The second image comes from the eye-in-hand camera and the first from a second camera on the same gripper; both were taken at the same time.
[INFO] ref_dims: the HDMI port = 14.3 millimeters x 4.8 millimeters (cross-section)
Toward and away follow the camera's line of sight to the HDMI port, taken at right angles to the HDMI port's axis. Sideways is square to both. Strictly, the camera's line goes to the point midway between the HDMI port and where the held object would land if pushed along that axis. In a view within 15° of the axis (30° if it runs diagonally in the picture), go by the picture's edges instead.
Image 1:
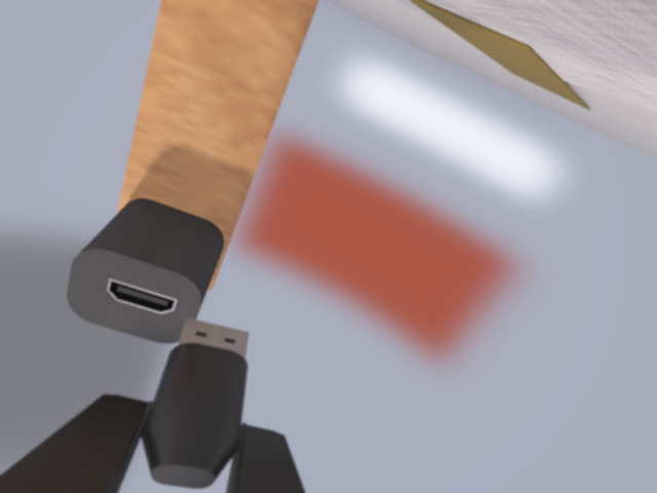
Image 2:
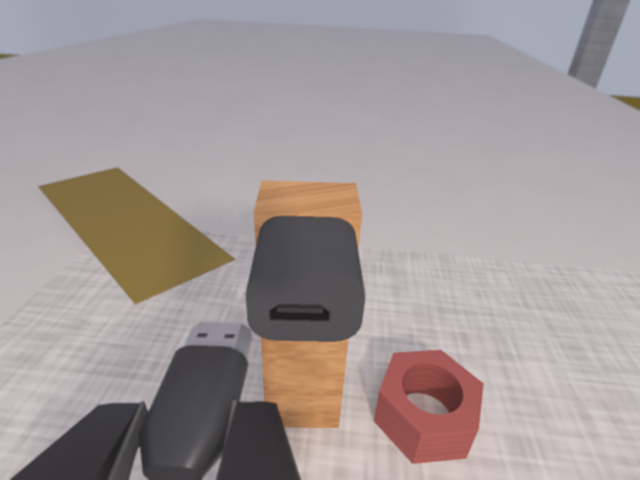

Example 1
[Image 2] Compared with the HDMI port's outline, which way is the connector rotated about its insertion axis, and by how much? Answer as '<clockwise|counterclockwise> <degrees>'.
counterclockwise 2.3

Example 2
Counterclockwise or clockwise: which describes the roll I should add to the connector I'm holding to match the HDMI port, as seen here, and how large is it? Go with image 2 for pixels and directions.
Clockwise, 2.3°.

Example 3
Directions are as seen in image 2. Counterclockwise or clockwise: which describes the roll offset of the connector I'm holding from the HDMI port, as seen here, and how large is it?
Counterclockwise, 2.3°.

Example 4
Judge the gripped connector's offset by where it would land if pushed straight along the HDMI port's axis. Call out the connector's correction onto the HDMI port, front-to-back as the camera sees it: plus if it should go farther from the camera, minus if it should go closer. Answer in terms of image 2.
-4.1 mm

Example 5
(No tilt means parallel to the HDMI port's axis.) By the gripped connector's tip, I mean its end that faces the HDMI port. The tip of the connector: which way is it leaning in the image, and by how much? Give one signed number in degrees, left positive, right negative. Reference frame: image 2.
-3.2°

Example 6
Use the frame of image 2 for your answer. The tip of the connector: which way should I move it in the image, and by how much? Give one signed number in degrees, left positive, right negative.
3.2°

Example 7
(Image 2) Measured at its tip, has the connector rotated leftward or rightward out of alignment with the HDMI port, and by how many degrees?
Rightward, 3.2°

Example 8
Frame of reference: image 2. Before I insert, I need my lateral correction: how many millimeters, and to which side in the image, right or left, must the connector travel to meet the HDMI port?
17.6 mm, right
